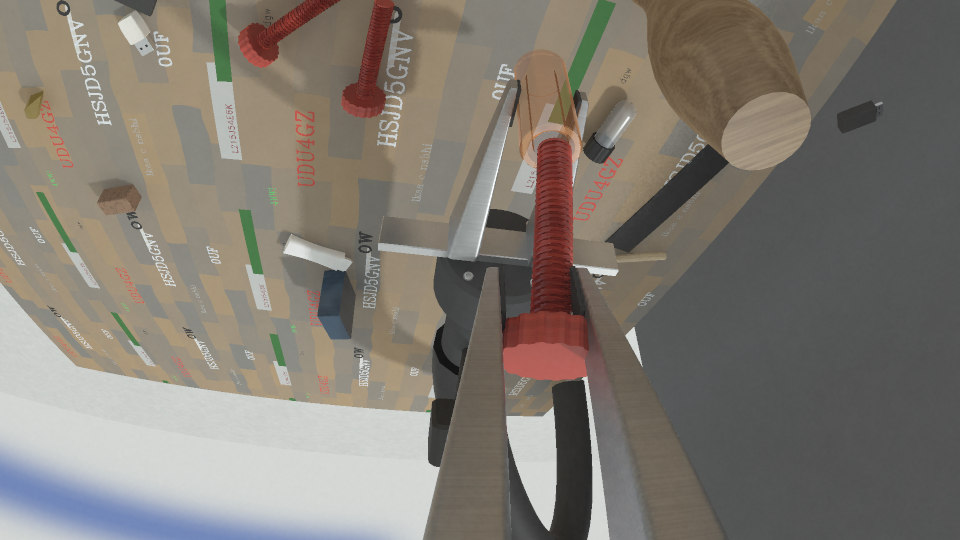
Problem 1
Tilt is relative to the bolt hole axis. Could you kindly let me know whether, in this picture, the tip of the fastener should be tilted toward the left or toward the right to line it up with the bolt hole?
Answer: The tip should be tilted toward the left.
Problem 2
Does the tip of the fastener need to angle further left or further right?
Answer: Further left
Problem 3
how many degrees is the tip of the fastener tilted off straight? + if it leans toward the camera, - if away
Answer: +4°
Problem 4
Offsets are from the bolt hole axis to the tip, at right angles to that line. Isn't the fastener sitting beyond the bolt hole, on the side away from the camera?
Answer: No
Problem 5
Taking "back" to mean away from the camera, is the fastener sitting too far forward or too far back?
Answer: too far forward
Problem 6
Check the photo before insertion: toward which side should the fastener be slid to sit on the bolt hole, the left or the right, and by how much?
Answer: The left, 1.2 mm
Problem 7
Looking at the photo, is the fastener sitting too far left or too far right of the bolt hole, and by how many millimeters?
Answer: Too far right, 1.2 mm
